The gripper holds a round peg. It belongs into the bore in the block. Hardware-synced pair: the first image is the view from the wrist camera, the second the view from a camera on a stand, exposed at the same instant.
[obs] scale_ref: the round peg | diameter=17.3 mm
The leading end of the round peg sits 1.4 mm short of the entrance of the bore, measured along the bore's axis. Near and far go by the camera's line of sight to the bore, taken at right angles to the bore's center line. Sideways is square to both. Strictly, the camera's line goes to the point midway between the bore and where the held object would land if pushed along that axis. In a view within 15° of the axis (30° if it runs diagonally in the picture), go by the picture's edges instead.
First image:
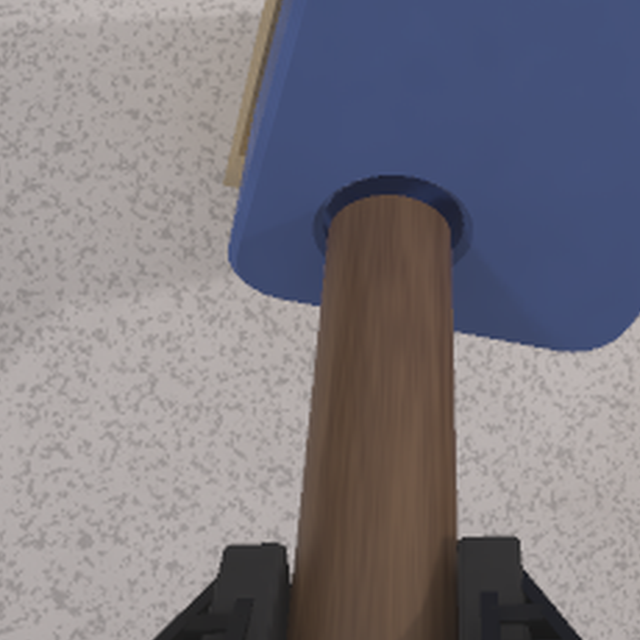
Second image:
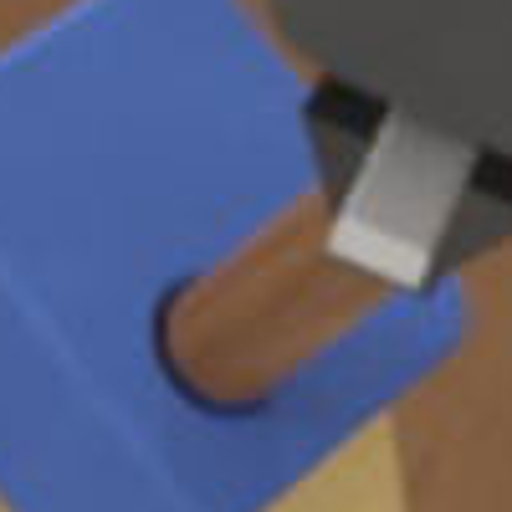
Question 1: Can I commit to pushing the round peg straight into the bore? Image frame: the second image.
Yes. It's lined up and straight, so push it straight in.
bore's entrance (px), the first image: (393, 232)
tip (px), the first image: (389, 238)
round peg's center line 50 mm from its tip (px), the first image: (375, 600)
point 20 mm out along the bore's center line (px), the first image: (390, 349)
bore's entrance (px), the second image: (222, 347)
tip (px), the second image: (223, 344)
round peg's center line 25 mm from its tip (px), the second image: (318, 268)
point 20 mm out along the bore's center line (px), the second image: (297, 287)
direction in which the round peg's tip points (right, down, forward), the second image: [-0.49, 0.40, 0.77]
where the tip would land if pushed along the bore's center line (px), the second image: (218, 348)
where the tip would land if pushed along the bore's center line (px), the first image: (389, 231)
